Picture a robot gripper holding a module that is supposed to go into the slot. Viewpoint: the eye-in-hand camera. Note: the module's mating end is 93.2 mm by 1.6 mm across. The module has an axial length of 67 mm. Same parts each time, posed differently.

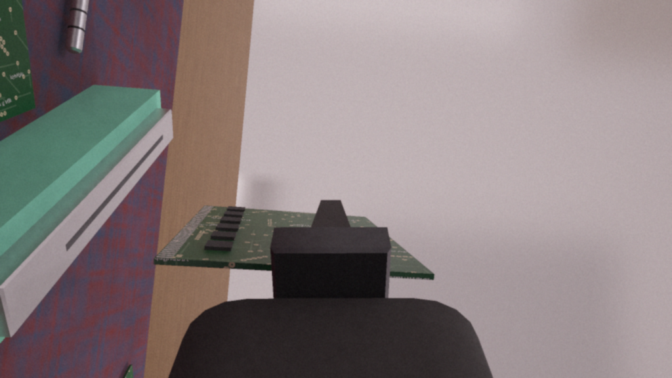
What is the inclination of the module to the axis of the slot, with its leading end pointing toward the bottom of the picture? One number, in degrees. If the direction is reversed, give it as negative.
0
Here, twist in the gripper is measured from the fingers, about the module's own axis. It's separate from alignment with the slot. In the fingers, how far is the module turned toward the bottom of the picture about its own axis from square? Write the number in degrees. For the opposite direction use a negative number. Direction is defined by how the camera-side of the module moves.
-20

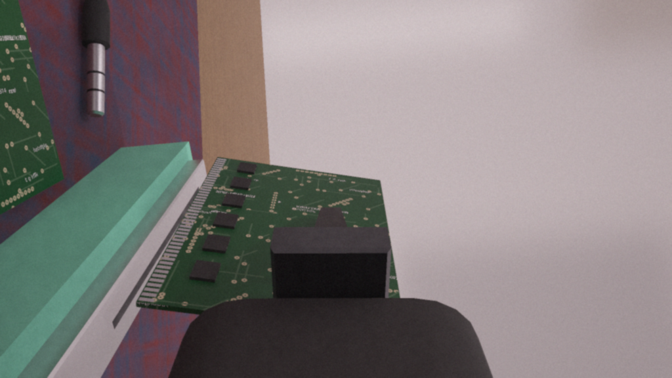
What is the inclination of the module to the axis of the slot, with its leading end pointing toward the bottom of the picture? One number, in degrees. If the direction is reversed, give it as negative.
-13
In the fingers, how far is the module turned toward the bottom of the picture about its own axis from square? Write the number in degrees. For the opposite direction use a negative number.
0

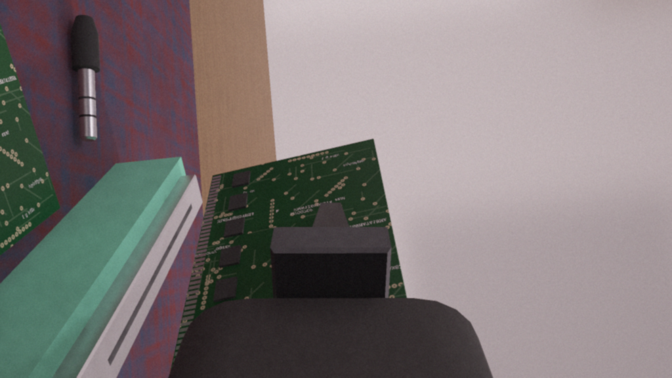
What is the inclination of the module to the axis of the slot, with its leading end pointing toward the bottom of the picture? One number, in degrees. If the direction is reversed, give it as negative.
6
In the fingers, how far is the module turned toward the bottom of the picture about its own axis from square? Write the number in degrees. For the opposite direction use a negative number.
13
